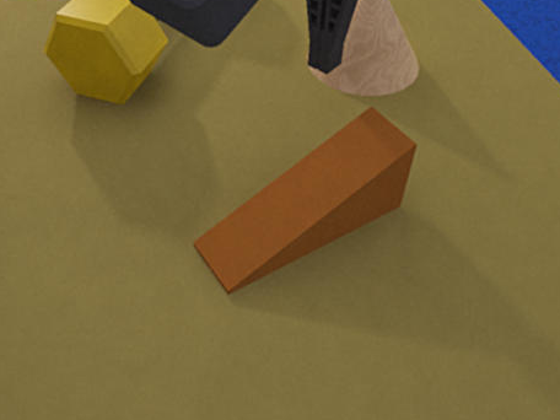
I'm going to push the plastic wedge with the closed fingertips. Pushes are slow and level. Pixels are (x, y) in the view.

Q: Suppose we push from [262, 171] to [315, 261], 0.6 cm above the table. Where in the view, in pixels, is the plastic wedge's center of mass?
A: [327, 193]

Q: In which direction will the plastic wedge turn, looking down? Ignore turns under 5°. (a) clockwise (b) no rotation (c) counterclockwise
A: c
